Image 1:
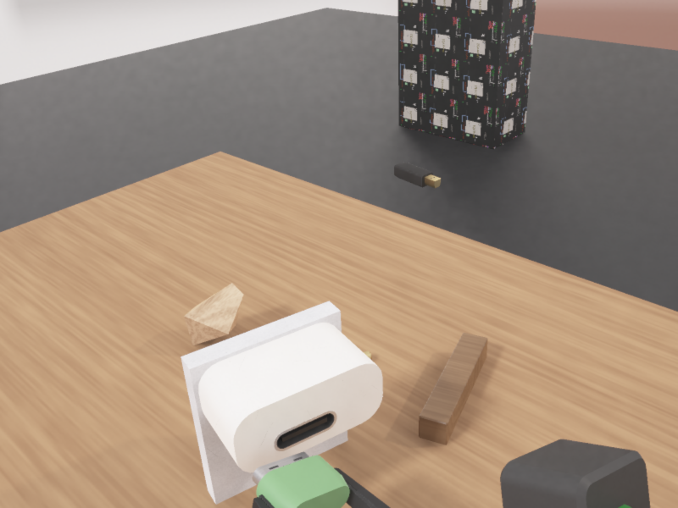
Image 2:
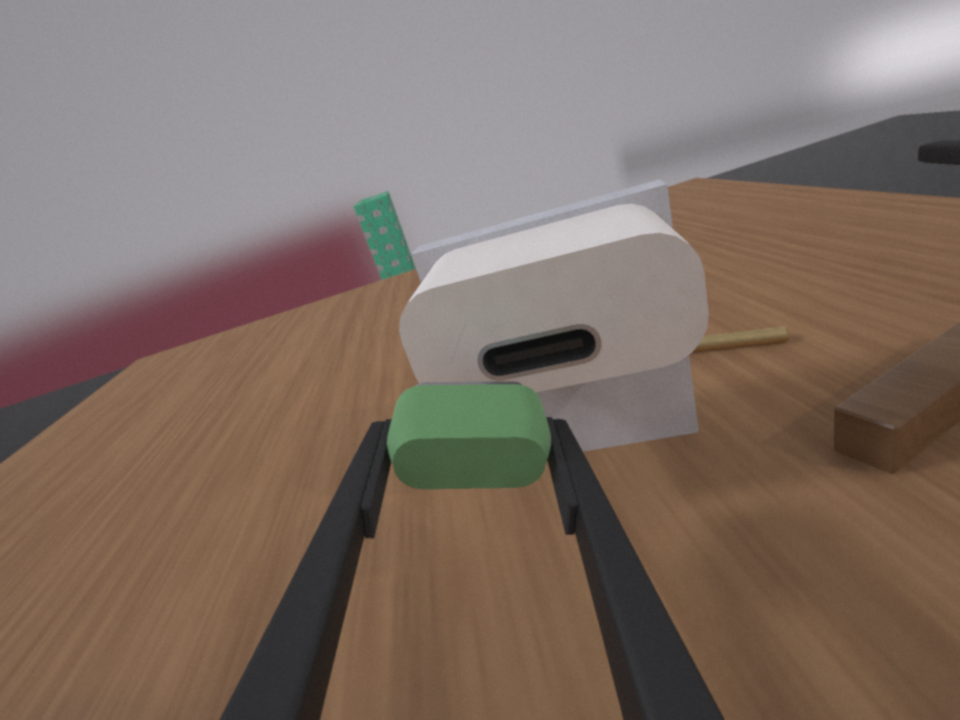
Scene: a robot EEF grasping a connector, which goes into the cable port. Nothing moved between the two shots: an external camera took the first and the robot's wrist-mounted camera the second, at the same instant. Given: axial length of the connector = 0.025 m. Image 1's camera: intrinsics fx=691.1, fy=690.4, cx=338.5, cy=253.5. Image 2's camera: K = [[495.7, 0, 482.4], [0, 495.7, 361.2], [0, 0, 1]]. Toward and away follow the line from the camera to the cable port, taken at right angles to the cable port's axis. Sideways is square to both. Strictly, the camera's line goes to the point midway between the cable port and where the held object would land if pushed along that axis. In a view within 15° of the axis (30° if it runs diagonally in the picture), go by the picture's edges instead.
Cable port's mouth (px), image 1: (306, 430)
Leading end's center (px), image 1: (280, 466)
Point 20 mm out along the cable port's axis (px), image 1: (332, 462)
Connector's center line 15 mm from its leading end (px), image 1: (303, 489)
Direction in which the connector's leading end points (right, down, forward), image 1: [-0.64, -0.36, 0.68]
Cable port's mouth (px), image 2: (538, 353)
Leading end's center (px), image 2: (469, 395)
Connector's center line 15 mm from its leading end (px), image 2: (469, 432)
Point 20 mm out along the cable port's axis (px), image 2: (537, 398)
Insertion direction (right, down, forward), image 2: [0.11, -0.45, 0.89]
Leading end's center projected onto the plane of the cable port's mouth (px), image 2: (473, 377)
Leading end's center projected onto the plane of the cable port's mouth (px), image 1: (270, 452)

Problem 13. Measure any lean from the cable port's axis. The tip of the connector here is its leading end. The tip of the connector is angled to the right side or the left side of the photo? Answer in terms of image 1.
It is angled to the left side.

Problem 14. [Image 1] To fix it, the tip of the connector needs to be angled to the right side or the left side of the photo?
It needs to be angled to the right side.

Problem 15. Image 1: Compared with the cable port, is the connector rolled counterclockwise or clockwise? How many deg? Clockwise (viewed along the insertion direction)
17° clockwise

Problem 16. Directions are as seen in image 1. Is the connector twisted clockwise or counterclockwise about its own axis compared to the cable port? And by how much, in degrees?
17° clockwise

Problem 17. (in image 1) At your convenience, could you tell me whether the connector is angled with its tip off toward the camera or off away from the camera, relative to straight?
Toward

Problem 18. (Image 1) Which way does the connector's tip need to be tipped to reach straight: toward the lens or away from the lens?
Away from the lens, by 4°.

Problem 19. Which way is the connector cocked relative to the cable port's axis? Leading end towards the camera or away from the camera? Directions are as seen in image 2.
Away
